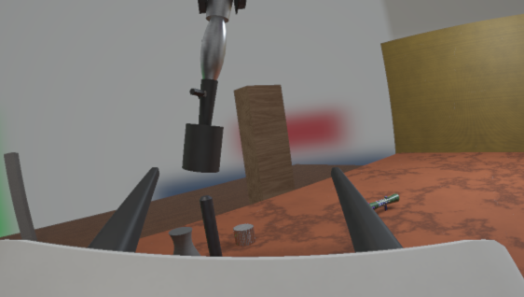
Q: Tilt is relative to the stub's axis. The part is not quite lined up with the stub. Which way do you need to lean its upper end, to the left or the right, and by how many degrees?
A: To the left, 14°
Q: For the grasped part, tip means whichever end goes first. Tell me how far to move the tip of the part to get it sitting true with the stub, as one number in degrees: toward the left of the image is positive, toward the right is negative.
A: -14°
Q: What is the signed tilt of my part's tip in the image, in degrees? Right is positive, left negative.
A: -14°
